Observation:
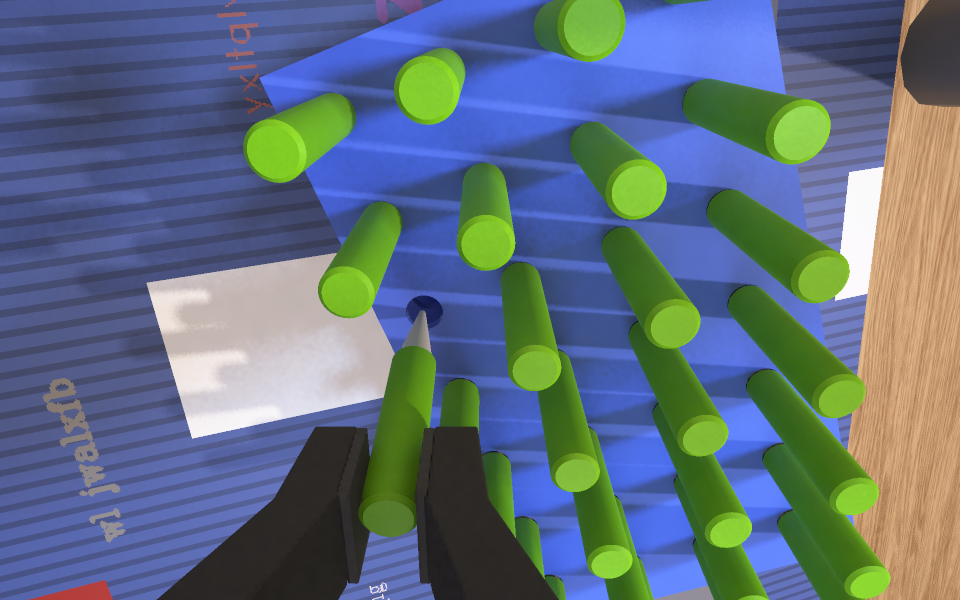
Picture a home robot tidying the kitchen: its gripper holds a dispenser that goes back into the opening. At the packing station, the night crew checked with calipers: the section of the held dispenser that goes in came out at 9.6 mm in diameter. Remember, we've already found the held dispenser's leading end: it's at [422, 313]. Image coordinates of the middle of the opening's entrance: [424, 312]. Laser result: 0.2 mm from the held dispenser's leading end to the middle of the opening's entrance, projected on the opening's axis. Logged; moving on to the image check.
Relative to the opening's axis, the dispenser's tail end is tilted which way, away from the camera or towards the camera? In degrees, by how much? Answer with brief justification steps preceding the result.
If it were straight, the dispenser would be seen about 26° from end-on
It's seen about 30° from end-on
Its tail end leans 30 - 26 = 4° away from the camera, so its tip points towards the camera
Answer: 4 degrees away
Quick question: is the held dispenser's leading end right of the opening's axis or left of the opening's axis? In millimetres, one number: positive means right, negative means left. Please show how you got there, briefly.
Tip at [422, 313], opening at [424, 312]
Gap along the axis ≈ 0.2 mm
Pushed straight in, it lands at [422, 312]
Its miss has a component of 1.9 px left
Scale that way ≈ 3.38 px/mm
Offset = 1.9 / 3.38 = 0.6 mm
Answer: -0.6
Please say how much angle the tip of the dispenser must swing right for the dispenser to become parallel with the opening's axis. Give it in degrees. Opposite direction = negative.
1
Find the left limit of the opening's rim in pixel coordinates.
[406, 308]
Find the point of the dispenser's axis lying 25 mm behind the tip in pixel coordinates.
[414, 360]
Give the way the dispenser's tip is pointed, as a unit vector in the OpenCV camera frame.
[0.00, -0.47, 0.88]
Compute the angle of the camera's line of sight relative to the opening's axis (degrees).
26
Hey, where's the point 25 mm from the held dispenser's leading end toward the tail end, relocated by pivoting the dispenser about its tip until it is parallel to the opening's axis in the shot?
[414, 354]
